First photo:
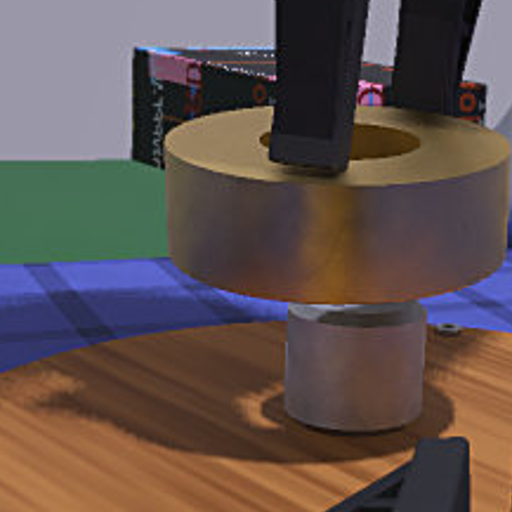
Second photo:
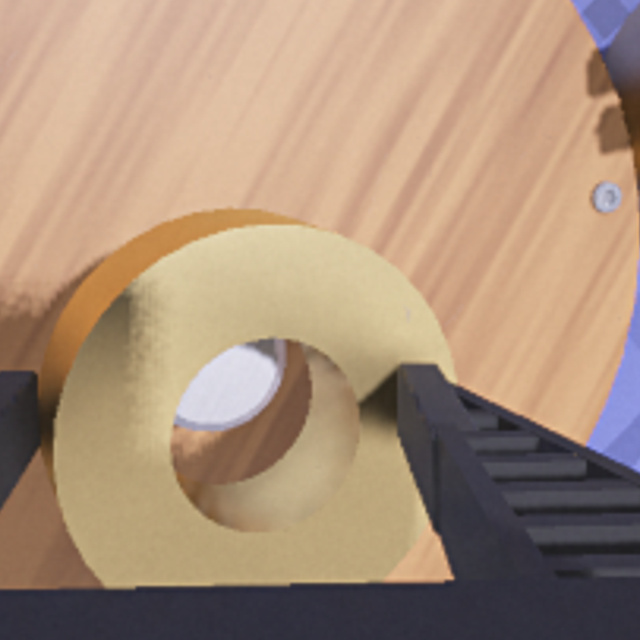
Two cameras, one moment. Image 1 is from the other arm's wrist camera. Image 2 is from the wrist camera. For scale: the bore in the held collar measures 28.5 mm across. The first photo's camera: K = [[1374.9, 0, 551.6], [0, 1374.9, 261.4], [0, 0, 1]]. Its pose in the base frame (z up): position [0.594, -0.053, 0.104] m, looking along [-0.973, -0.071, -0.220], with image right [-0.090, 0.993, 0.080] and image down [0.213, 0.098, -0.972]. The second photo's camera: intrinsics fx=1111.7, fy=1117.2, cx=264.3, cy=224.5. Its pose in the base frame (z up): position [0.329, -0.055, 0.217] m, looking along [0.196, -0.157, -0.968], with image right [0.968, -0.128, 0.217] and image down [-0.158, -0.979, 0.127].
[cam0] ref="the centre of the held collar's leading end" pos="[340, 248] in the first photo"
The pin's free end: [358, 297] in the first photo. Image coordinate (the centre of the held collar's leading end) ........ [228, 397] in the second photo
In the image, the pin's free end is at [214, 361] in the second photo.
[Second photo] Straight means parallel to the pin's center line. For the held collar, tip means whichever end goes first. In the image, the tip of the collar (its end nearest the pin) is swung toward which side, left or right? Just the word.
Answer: left
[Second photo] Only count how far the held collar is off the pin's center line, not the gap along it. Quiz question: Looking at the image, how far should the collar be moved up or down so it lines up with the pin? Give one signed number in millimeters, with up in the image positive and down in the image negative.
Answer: +4 mm
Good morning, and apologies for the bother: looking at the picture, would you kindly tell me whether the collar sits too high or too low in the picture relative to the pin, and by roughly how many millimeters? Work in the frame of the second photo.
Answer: Too low, by 4 mm
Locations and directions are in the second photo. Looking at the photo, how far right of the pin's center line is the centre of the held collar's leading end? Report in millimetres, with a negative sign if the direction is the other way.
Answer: +1
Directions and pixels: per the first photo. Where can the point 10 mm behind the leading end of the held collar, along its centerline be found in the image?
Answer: [340, 195]
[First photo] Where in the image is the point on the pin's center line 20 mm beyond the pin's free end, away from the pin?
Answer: [363, 190]
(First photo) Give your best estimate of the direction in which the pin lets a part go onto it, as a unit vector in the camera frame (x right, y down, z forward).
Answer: [-0.08, 0.97, 0.22]
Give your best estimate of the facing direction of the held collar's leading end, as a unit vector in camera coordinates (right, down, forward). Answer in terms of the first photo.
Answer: [-0.06, 0.95, 0.31]
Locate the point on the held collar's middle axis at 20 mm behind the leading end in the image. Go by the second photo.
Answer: [267, 436]
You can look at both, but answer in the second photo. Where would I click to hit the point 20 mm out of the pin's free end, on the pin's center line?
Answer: [237, 394]
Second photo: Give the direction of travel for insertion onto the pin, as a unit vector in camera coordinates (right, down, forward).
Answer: [-0.22, -0.13, 0.97]
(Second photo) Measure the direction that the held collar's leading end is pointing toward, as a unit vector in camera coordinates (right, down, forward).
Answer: [-0.31, -0.13, 0.94]
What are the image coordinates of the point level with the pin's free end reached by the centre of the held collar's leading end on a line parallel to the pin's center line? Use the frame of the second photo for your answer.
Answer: [218, 382]
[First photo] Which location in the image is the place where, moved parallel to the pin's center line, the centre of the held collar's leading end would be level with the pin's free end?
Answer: [338, 295]
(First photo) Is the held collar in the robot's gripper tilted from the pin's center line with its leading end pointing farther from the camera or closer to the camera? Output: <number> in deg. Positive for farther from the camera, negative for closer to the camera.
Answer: +5
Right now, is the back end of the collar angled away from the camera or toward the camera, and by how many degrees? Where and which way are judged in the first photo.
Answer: Toward the camera, 5 degrees
